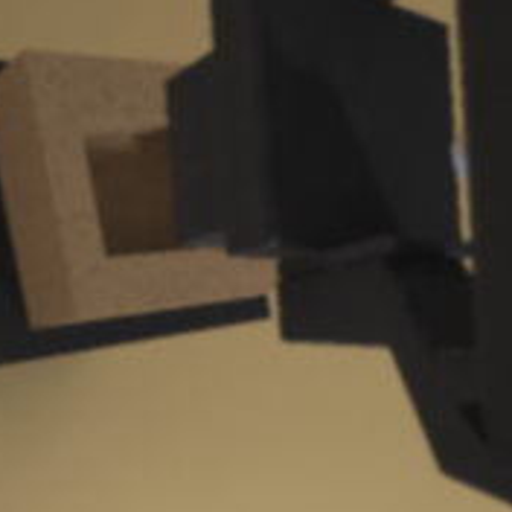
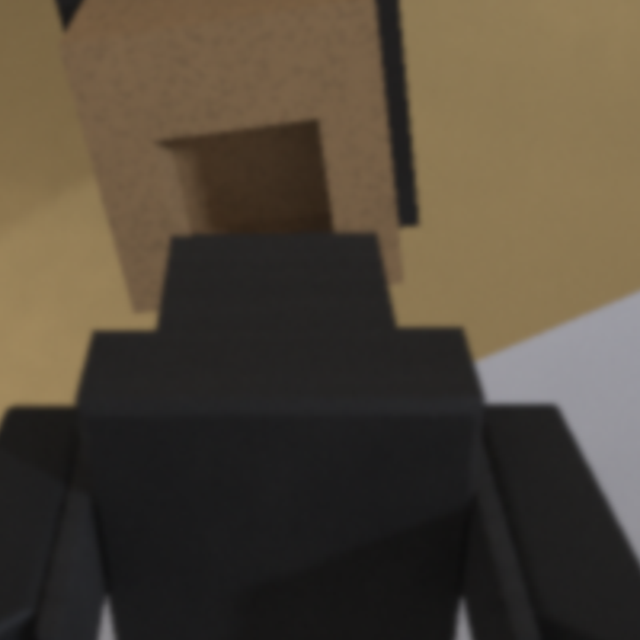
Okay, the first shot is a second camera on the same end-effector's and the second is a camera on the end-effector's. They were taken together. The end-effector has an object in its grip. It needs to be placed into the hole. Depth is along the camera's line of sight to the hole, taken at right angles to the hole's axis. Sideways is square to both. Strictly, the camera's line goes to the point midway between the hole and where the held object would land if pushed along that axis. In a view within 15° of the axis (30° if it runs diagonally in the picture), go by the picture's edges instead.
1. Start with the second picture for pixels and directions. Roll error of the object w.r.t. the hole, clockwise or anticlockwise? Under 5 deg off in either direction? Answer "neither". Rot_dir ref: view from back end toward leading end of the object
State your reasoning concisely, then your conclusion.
Across its leading end, its midline runs from (186, 309) to (364, 307)
Matched to the hole, that would run from (188, 318) to (363, 298)
So it's rolled about 7° clockwise
Final answer: Clockwise

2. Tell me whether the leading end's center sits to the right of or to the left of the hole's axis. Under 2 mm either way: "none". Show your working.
Leading end at (275, 308), hole at (248, 200)
Gap along the axis ≈ 28.6 mm
Pushed straight in, it lands at (272, 196)
Its miss has a component of 24.2 px to the right
Scale that way ≈ 5.91 px/mm
Offset = 24.2 / 5.91 = 4.1 mm
Final answer: Right

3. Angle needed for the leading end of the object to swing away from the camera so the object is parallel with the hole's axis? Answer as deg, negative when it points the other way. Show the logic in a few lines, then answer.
Leading end at (275, 308)
30 mm back along its center line: (279, 496)
If it were straight, that would be at (279, 496)
The difference has a component of 0.0 px nearer to the camera
At about 6.54 px/mm, that's 0.0 / 6.54 = 0.0 mm
Its back end leans asin(0.0 / 30) = 0° that way
Final answer: 0
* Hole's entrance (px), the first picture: (158, 184)
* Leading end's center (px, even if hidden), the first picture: (237, 174)
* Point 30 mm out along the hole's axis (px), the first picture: (237, 148)
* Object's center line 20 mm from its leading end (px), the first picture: (305, 147)
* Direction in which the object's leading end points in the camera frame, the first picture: [-0.69, 0.04, 0.73]
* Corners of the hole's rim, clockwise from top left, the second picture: (152, 141), (318, 118), (338, 256), (184, 274)
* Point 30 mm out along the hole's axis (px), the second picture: (245, 319)
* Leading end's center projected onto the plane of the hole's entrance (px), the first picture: (162, 204)
